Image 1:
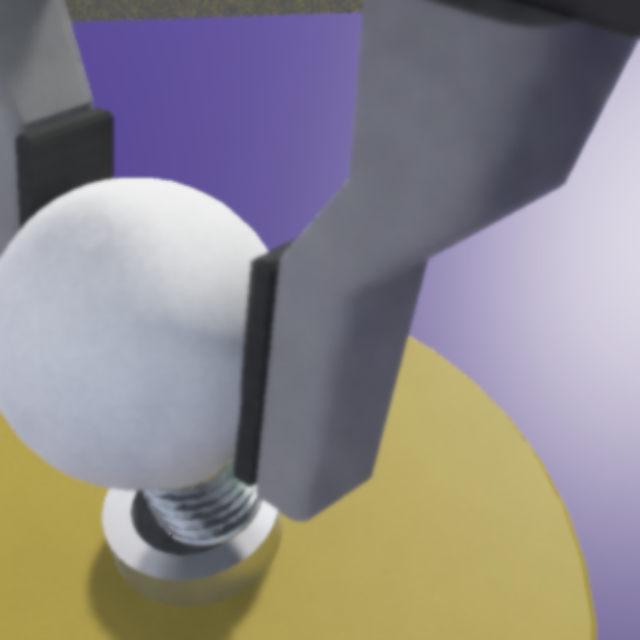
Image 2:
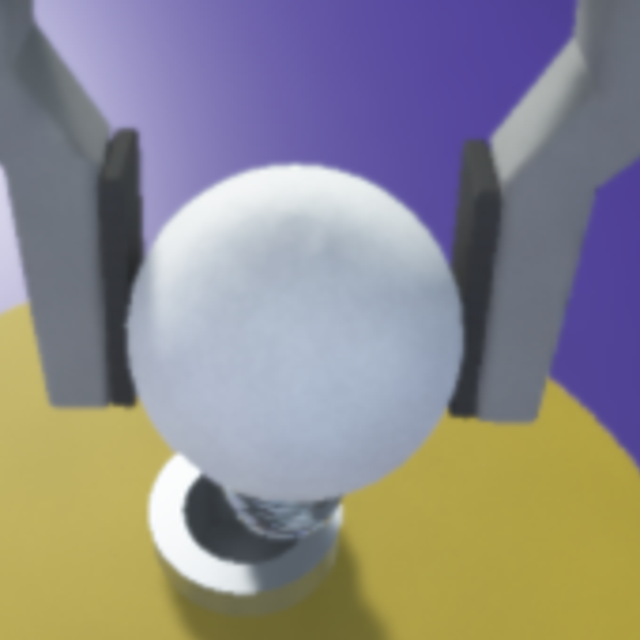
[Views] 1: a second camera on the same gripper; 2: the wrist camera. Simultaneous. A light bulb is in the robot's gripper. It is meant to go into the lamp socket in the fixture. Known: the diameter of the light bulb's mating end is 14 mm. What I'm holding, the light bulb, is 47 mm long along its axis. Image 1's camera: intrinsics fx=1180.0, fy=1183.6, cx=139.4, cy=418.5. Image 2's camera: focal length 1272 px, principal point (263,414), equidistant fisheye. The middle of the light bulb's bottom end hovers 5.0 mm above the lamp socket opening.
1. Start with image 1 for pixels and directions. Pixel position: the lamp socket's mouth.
(189,505)

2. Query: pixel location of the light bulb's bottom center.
(209,497)

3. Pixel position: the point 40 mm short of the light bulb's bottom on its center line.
(112,283)

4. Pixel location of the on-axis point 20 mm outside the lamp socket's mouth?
(160,399)

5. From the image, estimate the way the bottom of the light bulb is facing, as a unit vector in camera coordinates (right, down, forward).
[0.27, 0.55, 0.79]

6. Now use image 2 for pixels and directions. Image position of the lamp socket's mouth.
(245,508)

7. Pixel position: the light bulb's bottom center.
(284,484)

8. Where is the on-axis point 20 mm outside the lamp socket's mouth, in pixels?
(243,405)

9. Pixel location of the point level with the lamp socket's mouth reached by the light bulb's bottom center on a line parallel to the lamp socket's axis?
(283,508)

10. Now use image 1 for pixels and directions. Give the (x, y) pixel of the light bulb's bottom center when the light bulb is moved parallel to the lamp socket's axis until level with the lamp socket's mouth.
(215,521)

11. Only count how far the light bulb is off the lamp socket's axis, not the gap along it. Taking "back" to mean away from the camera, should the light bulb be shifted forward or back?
back

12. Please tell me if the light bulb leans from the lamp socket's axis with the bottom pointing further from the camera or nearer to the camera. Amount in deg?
further, 5°

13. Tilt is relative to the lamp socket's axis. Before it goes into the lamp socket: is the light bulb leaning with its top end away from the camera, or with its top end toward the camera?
toward

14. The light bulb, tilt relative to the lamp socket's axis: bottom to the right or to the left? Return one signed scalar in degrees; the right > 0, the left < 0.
6

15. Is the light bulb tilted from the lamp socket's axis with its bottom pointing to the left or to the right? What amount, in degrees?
right, 6°

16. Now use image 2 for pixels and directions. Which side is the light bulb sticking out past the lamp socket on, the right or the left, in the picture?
right

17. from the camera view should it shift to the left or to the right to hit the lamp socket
to the left
